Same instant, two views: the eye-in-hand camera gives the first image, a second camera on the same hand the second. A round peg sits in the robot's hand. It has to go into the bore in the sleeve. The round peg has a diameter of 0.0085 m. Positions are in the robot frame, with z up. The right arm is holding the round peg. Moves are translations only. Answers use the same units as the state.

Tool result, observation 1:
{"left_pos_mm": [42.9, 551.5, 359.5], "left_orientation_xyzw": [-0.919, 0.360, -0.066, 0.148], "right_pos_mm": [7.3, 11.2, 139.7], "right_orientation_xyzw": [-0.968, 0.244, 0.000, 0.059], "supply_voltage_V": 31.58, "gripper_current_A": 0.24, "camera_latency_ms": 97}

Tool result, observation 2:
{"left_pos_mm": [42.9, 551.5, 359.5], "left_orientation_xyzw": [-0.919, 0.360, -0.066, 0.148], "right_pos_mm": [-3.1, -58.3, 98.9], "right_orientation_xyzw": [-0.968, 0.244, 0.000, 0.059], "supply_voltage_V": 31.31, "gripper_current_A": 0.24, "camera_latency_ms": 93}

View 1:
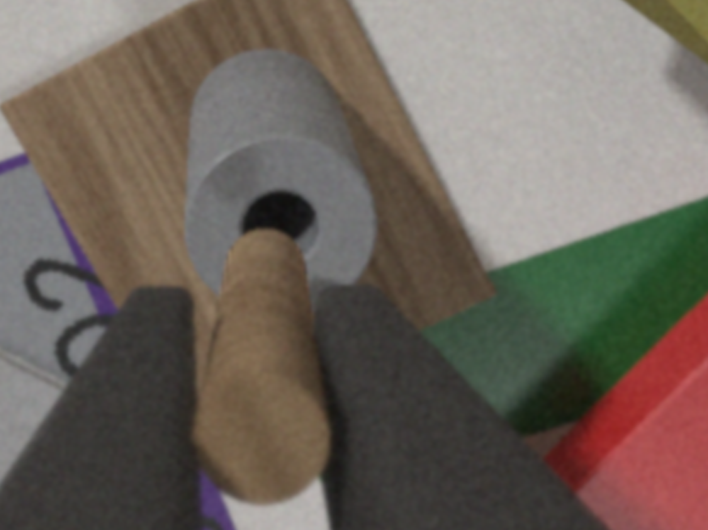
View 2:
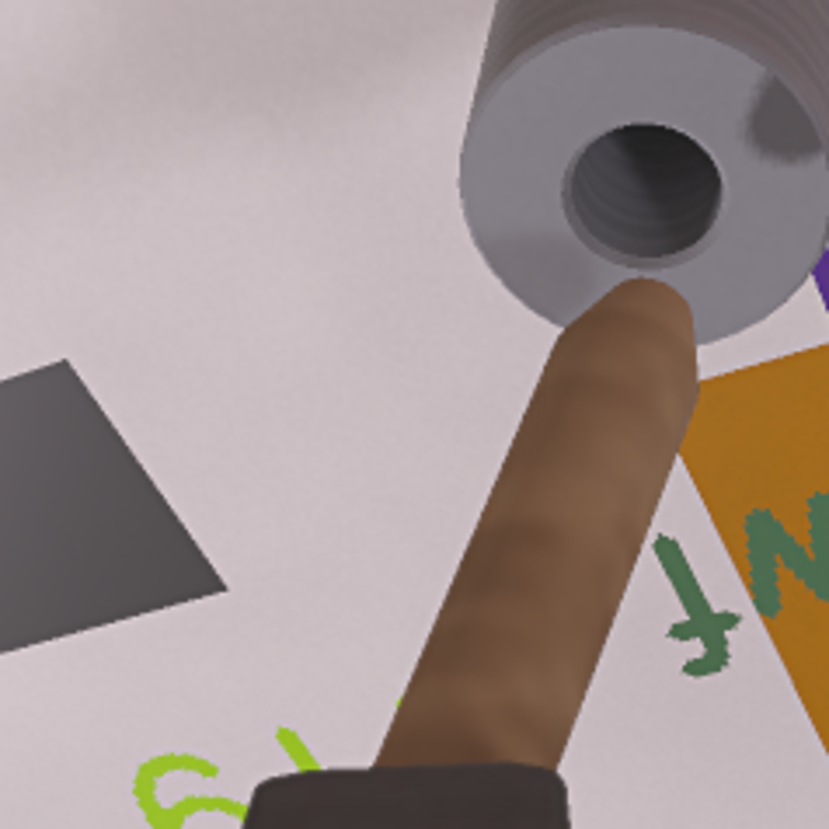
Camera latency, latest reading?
93 ms
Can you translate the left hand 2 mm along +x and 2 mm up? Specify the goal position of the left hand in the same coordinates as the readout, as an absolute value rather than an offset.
[44.9, 551.5, 361.5]
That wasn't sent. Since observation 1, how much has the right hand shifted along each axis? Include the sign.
[-10.4, -69.5, -40.8]
